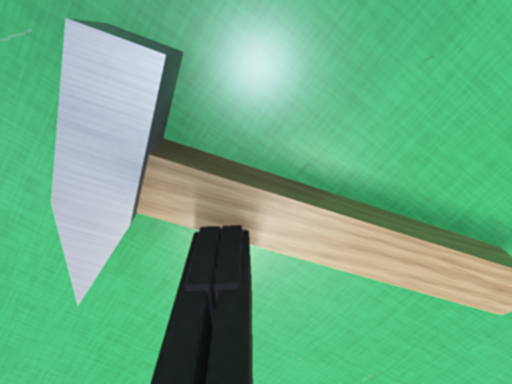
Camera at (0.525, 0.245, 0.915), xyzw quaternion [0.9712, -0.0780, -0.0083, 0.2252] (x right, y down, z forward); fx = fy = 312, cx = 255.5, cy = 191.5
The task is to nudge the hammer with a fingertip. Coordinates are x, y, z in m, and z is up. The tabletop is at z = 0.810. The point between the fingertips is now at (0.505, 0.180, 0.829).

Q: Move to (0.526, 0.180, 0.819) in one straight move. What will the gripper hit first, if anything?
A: The hammer
